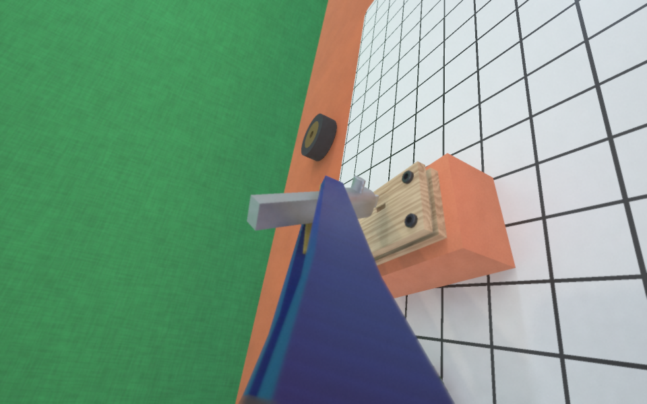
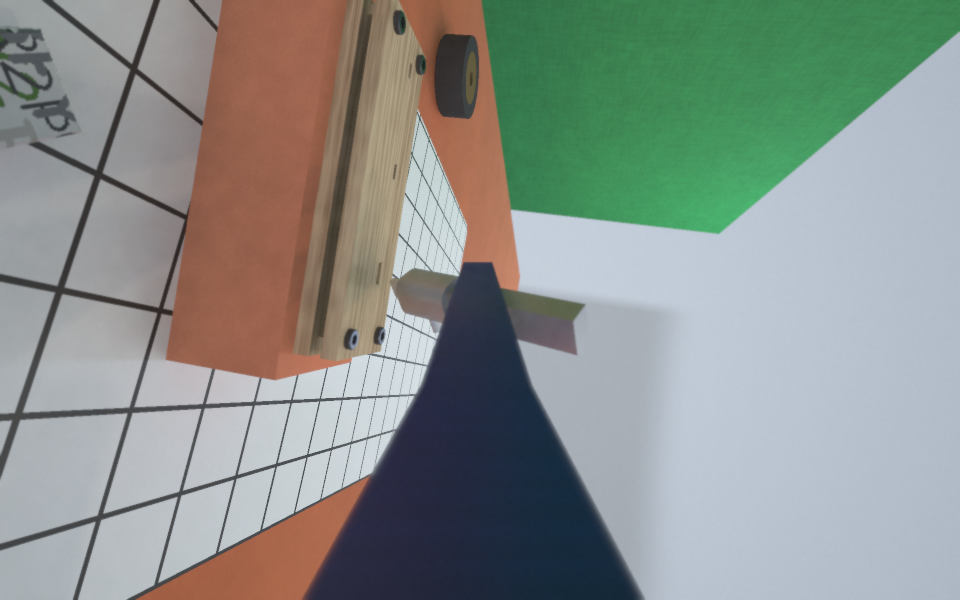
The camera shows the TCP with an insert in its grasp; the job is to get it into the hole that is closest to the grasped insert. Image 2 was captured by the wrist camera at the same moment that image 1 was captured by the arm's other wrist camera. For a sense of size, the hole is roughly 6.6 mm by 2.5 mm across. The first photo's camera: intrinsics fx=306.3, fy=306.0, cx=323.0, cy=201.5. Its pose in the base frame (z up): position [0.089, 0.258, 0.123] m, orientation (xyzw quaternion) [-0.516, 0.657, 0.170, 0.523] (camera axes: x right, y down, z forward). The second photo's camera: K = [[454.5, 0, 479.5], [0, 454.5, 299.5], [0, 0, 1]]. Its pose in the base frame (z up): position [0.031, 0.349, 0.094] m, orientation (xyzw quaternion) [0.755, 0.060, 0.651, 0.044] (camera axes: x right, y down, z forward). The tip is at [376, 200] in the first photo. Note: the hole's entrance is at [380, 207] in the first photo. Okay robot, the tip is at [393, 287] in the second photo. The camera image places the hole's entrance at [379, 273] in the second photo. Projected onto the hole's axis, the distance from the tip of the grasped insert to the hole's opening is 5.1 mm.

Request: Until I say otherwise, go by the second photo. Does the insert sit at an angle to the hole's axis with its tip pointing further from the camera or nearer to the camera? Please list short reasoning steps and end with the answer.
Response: If it were straight, the insert would be seen about 71° from end-on
It's seen about 45° from end-on
Its back end leans 71 - 45 = 26° nearer to the camera, so its tip points further from the camera
=> further

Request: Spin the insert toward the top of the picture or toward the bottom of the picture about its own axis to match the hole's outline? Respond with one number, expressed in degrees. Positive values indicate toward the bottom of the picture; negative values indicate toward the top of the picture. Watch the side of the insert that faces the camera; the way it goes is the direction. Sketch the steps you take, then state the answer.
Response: Across its tip, its midline runs from [390, 279] to [396, 294]
Matched to the hole, that would run from [395, 277] to [391, 296]
So it's rolled about 41° toward the bottom of the picture
=> -41

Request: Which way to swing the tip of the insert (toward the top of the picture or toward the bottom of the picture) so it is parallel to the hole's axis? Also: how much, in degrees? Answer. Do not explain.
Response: down, 3 degrees

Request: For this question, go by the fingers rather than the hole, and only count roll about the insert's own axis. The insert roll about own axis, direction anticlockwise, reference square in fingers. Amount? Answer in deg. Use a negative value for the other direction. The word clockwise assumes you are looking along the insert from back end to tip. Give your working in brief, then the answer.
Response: Across its tip, its midline runs from [390, 279] to [396, 294]
Square in the fingers, that would run from [392, 278] to [395, 295]
So it's rolled about 12° anticlockwise
=> +12
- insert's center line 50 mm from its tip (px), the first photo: [280, 210]
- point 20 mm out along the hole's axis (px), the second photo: [443, 282]
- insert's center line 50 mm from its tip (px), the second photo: [541, 320]
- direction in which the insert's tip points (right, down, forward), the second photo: [-0.80, -0.18, 0.57]
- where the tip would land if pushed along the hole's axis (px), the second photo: [377, 284]
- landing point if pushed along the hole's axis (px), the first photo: [385, 204]

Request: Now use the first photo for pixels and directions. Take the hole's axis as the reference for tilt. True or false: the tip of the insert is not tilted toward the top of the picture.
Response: False

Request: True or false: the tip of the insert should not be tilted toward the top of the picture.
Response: True

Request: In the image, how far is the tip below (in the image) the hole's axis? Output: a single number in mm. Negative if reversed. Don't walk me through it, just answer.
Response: -2.3

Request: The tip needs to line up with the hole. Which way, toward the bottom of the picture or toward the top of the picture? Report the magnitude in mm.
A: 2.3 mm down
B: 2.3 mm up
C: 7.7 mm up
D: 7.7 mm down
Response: A

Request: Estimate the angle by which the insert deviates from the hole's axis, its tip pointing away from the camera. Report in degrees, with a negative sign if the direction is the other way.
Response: +19

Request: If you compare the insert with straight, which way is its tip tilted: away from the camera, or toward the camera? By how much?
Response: Away from the camera, 19 degrees
